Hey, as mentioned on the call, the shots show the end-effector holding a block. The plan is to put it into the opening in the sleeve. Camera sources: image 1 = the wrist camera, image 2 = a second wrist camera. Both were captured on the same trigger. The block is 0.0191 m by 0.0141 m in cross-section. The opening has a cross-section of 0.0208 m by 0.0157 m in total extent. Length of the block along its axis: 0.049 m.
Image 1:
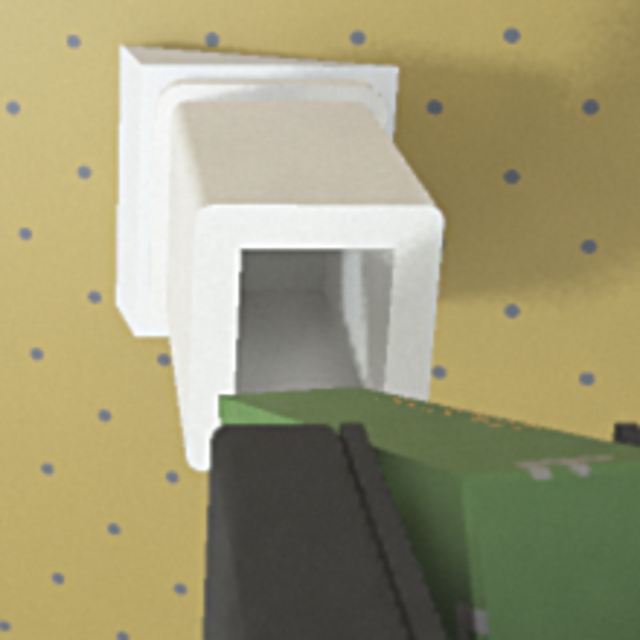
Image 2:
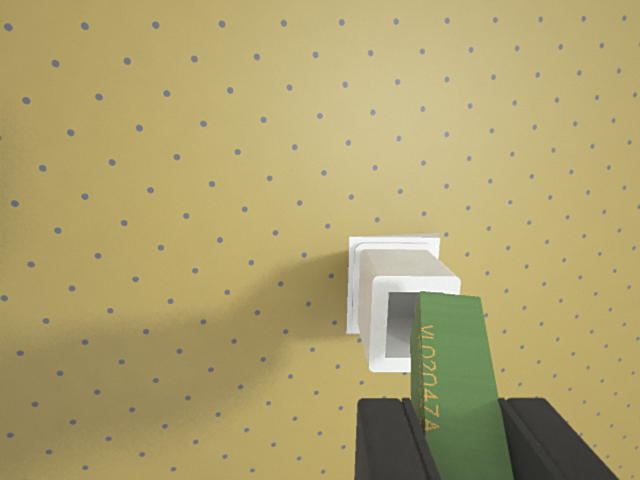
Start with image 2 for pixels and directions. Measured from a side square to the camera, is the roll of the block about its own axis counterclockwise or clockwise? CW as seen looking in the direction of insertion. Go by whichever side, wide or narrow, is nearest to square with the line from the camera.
clockwise

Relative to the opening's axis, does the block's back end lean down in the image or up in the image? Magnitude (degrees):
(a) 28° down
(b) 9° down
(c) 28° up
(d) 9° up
a

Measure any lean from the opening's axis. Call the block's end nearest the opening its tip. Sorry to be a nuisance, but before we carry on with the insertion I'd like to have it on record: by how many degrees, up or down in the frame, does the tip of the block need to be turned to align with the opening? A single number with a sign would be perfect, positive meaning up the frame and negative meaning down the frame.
-28°

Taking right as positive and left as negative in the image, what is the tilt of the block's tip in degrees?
10°

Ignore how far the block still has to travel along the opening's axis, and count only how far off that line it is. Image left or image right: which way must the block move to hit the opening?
Image left

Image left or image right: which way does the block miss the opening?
Image right

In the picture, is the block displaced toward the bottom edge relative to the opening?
No
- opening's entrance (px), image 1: [312, 341]
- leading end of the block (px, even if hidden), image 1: [294, 498]
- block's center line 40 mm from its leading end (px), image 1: [517, 612]
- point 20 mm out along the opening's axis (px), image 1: [356, 467]
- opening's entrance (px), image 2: [413, 325]
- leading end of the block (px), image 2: [442, 317]
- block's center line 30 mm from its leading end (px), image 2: [452, 435]
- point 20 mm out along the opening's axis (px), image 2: [433, 361]
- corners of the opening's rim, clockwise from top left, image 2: [388, 291], [443, 292], [437, 357], [385, 357]
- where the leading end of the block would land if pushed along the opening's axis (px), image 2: [428, 298]
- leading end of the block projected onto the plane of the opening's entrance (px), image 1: [272, 414]
